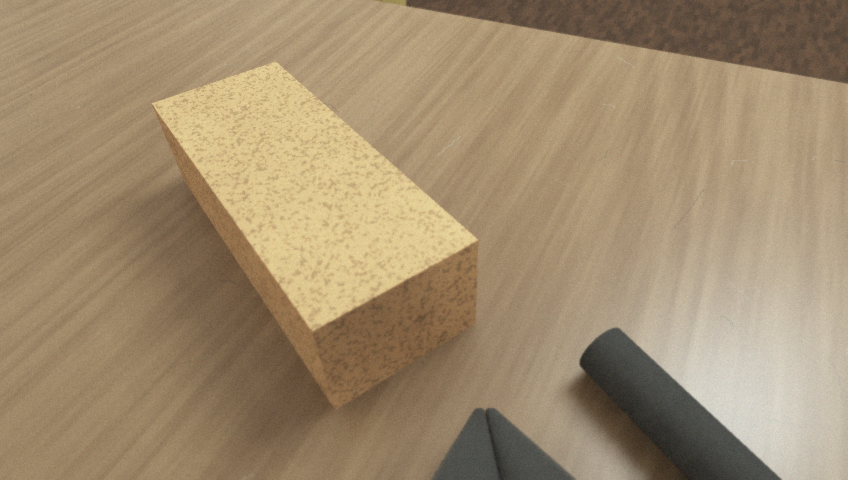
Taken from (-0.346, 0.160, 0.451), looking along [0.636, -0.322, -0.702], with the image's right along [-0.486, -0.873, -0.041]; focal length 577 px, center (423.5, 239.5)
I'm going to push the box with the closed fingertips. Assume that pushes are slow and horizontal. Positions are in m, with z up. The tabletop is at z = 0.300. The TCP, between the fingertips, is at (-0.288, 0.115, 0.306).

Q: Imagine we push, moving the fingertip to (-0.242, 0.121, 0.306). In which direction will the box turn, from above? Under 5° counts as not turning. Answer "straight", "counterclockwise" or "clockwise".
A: straight

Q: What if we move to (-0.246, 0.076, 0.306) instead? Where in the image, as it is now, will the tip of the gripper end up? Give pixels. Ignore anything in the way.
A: (512, 278)
